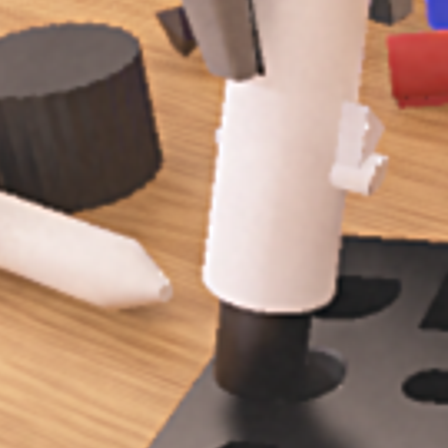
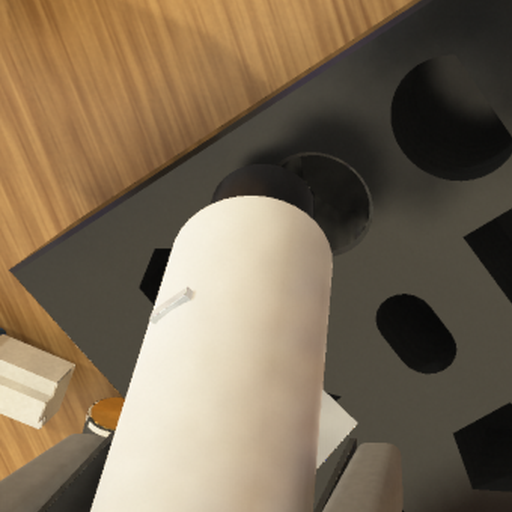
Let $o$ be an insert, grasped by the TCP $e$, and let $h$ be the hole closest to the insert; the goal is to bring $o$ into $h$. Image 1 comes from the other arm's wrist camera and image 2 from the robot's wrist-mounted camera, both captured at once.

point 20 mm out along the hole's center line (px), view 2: (274, 258)
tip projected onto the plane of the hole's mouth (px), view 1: (259, 390)
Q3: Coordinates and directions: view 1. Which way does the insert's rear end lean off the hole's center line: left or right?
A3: right
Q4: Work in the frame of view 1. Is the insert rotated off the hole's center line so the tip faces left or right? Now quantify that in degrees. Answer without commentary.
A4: 15° left
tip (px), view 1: (257, 379)
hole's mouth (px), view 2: (316, 205)
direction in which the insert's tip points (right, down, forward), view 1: [-0.17, 0.88, 0.44]
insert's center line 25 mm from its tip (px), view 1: (273, 249)
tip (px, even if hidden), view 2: (264, 207)
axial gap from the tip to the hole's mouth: 2.3 mm
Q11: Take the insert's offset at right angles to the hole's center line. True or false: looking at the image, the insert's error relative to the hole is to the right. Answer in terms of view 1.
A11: False
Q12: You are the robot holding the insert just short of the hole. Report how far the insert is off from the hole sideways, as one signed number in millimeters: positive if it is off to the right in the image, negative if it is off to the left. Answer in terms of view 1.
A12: -6.9 mm
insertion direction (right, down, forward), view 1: [0.07, 0.84, 0.54]
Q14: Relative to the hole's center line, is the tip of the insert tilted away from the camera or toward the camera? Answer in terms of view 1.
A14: toward
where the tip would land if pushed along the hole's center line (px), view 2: (269, 201)
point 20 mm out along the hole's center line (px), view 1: (281, 276)
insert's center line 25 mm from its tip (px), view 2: (248, 286)
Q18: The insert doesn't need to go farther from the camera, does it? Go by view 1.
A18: Yes, it does.
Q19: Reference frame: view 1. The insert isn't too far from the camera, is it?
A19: No, it isn't.
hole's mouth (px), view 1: (296, 373)
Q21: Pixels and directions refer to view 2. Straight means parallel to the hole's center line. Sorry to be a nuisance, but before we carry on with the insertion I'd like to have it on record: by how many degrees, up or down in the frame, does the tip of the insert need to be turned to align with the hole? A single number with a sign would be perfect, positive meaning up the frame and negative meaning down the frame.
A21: -5°
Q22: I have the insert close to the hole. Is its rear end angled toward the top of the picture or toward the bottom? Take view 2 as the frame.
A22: Bottom
